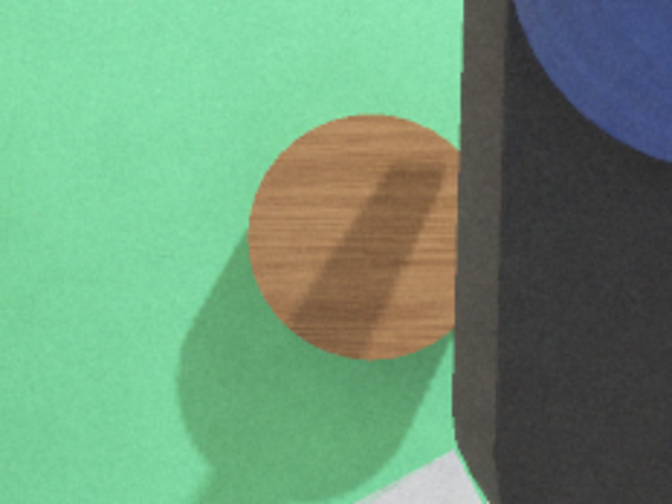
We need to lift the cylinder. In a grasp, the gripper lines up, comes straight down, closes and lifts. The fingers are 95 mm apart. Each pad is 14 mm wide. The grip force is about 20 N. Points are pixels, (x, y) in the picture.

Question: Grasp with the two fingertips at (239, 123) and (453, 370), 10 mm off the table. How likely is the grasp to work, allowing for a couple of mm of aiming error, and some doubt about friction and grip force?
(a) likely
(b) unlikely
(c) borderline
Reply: a
